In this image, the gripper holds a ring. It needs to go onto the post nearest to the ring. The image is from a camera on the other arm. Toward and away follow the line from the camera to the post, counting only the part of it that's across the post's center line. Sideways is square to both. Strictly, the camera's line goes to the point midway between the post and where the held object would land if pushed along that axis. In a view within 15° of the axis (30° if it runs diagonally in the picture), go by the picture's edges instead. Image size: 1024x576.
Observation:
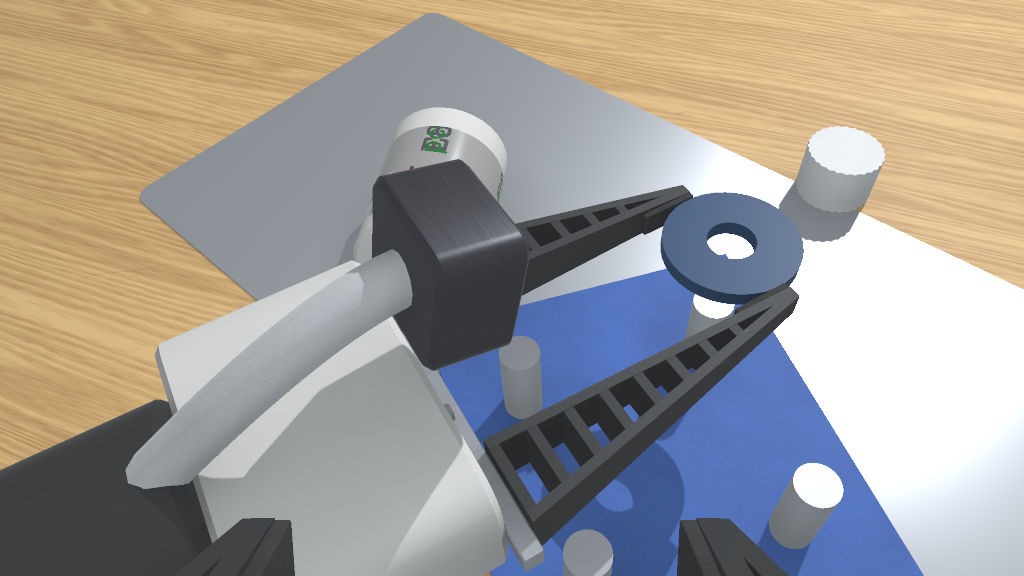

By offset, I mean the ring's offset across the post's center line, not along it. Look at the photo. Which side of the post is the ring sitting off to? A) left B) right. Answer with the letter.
B
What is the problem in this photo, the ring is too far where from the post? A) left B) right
B
